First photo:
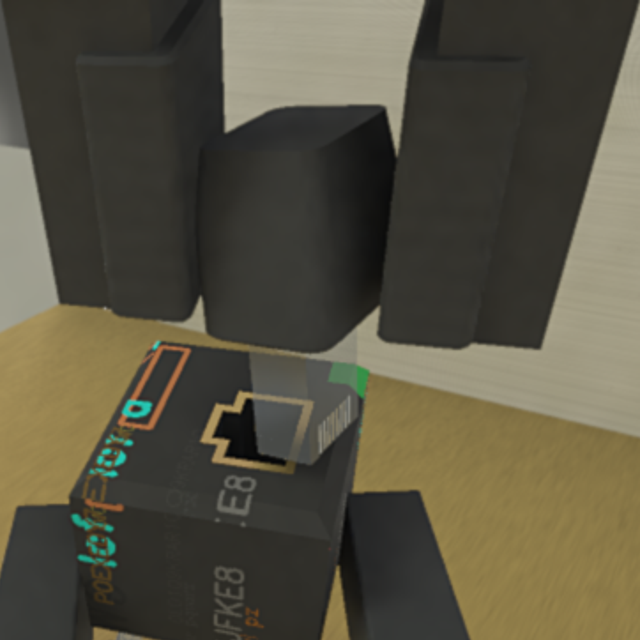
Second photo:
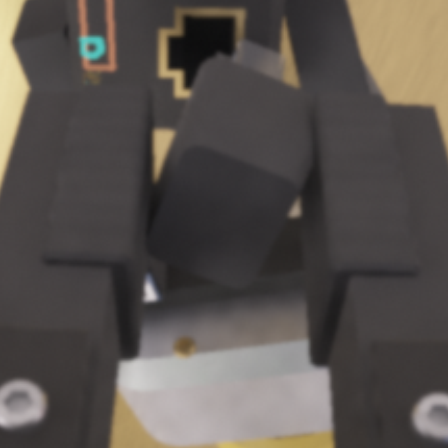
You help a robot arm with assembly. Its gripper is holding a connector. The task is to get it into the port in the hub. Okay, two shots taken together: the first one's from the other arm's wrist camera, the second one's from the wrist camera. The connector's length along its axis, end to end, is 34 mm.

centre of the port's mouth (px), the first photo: (264, 430)
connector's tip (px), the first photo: (308, 435)
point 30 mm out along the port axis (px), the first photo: (276, 186)
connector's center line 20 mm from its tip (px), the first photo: (300, 267)
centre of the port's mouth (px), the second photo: (208, 54)
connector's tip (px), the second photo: (248, 81)
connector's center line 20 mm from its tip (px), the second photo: (233, 154)
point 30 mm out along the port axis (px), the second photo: (207, 190)
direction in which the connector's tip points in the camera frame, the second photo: [0.17, -0.55, 0.82]
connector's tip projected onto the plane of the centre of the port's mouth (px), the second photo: (247, 72)
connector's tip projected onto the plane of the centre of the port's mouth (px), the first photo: (307, 451)
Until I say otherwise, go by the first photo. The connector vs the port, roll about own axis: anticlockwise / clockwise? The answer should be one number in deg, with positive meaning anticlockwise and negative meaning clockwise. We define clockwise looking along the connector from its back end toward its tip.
-18.3
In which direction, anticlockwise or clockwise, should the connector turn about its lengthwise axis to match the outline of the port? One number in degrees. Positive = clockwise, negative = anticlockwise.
-18.3
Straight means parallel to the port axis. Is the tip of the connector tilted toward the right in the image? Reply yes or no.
yes
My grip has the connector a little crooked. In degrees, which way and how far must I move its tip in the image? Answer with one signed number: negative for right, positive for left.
6.6°
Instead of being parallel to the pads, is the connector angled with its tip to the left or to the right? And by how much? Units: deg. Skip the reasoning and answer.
6.6 degrees right
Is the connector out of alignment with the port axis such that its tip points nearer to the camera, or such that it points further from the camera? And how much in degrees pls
6.9 degrees nearer
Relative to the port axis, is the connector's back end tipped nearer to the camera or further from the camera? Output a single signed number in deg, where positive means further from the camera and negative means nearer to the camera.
6.9
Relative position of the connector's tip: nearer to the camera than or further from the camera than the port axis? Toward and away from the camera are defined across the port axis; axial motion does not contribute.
nearer
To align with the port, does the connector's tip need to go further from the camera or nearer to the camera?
further
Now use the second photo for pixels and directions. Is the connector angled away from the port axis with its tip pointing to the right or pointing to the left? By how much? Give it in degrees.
7.1 degrees right
